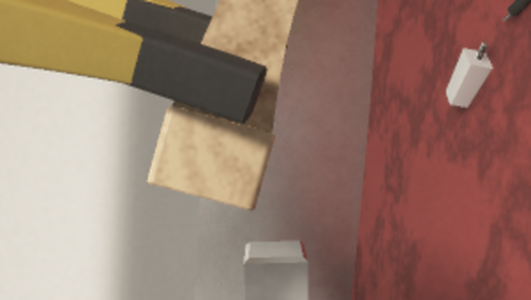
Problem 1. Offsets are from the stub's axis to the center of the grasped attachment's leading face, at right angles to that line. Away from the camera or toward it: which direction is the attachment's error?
Toward the camera.

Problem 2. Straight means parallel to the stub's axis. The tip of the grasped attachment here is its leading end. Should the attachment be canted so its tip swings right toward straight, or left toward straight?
Right

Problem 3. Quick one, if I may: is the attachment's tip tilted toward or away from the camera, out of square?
Toward

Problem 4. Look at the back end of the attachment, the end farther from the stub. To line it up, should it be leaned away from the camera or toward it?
Toward it

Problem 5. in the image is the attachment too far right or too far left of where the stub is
too far left

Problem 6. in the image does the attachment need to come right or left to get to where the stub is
right
